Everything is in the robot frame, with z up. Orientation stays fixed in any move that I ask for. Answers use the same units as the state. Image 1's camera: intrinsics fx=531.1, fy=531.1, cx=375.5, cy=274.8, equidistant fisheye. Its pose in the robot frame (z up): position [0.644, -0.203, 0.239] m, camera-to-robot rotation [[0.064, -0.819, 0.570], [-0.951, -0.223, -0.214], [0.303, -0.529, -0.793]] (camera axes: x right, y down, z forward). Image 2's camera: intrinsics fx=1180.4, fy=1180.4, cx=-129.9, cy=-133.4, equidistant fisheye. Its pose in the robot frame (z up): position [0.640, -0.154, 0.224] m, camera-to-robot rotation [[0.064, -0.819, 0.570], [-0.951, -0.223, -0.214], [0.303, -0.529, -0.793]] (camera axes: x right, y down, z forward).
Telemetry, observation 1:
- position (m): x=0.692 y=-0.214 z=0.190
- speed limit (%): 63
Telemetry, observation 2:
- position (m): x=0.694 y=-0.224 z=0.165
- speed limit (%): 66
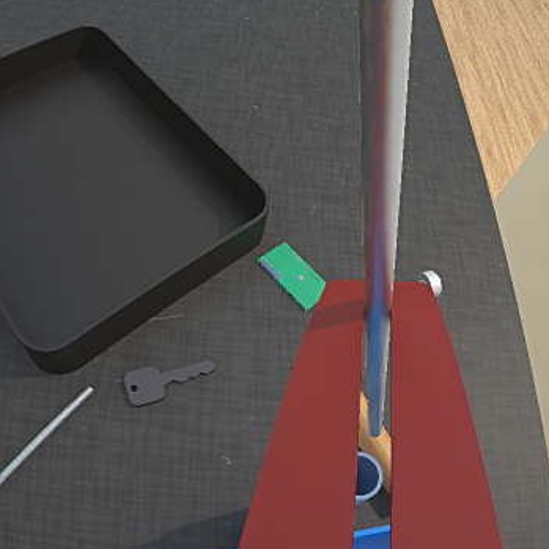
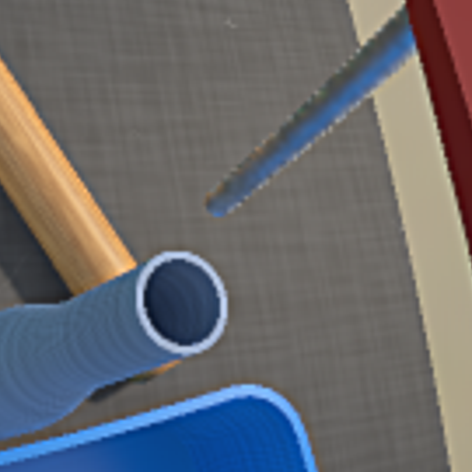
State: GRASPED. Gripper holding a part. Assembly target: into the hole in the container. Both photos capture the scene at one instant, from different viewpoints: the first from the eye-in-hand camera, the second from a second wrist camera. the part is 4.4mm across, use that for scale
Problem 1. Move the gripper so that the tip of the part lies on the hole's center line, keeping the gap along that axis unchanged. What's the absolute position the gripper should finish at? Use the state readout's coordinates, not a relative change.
x=0.681 y=-0.222 z=0.165

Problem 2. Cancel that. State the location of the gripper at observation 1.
x=0.692 y=-0.214 z=0.190
